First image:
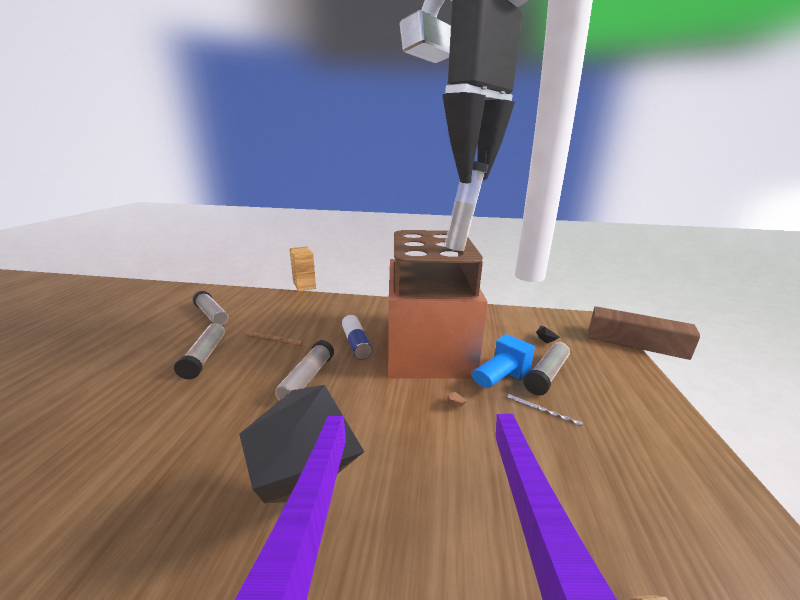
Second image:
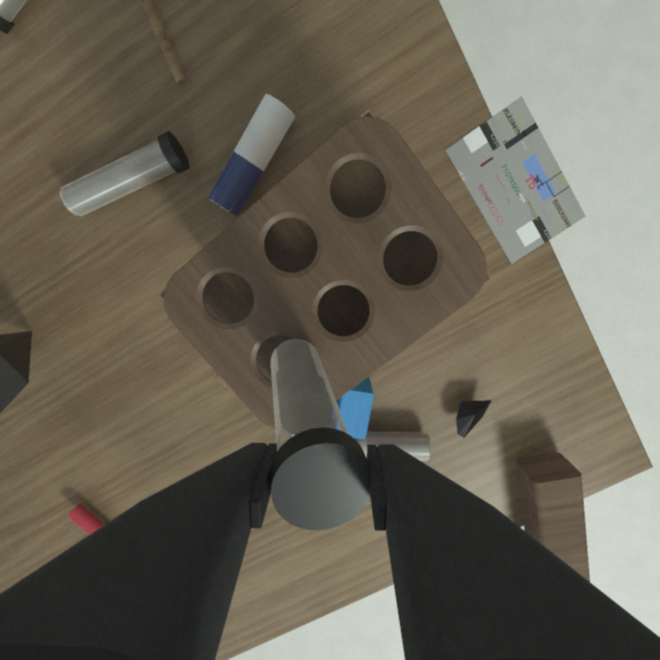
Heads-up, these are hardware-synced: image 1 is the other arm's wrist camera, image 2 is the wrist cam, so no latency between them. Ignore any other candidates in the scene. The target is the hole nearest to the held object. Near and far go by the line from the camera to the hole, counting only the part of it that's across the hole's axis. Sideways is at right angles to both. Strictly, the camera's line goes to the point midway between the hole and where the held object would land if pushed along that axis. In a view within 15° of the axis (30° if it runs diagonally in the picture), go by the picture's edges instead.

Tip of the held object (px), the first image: (453, 249)
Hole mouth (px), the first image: (450, 252)
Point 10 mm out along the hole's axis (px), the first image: (451, 242)
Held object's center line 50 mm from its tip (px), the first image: (467, 195)
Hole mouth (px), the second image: (280, 360)
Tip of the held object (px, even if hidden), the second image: (294, 360)
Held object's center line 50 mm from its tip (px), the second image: (308, 423)
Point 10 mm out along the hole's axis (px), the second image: (277, 368)
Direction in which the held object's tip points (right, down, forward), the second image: [-0.15, -0.31, 0.94]
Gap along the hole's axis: 1.9 mm
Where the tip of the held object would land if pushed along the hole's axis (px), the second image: (295, 359)
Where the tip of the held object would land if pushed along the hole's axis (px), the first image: (453, 251)

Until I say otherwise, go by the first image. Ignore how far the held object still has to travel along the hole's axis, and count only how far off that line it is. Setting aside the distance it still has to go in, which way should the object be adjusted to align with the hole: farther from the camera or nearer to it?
Nearer

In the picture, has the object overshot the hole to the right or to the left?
It has overshot to the right.

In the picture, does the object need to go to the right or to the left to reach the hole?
It needs to go to the left.

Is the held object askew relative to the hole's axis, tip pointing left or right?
Left

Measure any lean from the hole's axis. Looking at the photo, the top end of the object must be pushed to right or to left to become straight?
left

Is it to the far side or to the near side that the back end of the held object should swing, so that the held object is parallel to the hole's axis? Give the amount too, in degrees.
Near side, 6.7°
